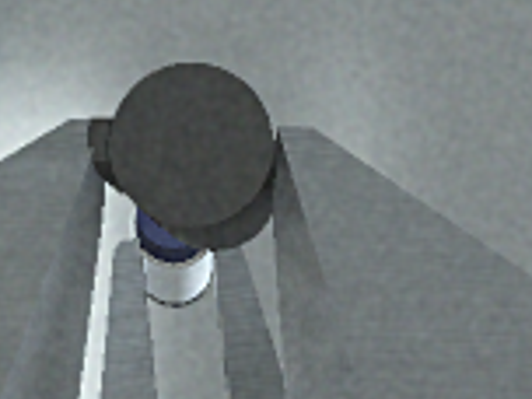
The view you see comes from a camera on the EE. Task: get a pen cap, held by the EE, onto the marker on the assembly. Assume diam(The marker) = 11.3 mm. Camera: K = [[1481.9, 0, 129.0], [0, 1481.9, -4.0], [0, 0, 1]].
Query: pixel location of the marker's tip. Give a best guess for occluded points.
(172, 201)
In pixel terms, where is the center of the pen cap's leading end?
(213, 185)
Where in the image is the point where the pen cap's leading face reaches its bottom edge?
(215, 251)
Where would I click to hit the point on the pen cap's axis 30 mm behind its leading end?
(197, 154)
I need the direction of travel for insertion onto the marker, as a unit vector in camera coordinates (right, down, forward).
[0.03, 0.31, 0.95]
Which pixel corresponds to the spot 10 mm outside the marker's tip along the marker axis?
(172, 187)
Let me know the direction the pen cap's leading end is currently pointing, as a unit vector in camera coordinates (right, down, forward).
[0.11, 0.23, 0.97]
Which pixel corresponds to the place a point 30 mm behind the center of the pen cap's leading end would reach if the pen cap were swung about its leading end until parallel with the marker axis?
(220, 129)
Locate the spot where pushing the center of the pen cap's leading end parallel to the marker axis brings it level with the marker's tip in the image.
(210, 215)
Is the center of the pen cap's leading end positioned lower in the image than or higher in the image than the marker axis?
lower
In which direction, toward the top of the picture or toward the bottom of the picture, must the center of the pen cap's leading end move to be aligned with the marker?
up
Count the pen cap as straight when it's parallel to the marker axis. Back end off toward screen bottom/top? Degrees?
Toward screen bottom, 5°
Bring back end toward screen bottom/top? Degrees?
Toward screen top, 5°
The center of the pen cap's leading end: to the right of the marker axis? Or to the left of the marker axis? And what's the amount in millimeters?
right, 5 mm
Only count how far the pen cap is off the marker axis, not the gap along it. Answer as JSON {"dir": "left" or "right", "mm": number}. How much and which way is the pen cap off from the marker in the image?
{"dir": "right", "mm": 5}
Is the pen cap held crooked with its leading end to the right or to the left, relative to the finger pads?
right
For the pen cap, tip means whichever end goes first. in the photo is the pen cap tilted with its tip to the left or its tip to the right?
right
